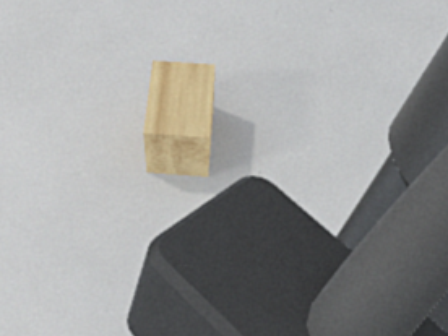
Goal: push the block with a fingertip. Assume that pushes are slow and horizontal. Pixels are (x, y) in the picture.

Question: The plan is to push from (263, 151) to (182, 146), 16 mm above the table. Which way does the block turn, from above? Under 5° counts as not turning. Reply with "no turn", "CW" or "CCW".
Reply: CW
